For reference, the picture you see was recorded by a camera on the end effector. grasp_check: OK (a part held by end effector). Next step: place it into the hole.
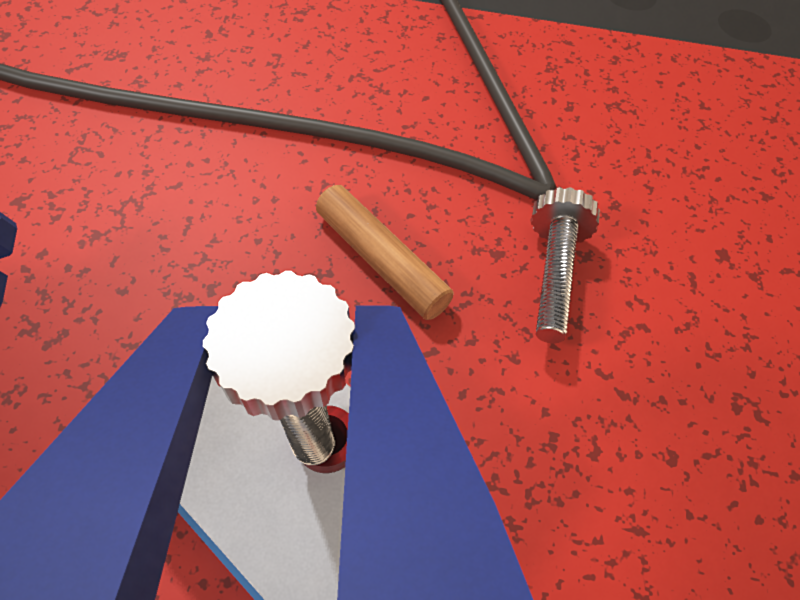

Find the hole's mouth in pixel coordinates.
[326, 435]
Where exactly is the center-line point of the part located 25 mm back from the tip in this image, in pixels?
[300, 404]
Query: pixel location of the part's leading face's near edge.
[316, 464]
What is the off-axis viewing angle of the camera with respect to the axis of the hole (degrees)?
20
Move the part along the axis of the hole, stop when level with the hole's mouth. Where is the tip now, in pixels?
[314, 449]
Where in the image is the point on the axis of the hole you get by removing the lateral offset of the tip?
[325, 430]
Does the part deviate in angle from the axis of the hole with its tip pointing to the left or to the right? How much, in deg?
2° right
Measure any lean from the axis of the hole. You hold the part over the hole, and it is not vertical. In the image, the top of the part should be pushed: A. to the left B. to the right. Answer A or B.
B
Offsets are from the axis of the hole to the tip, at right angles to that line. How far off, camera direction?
2.9 mm too close to the camera.
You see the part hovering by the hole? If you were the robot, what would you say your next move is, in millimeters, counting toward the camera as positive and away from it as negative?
-2.9 mm
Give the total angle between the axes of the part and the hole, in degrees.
2
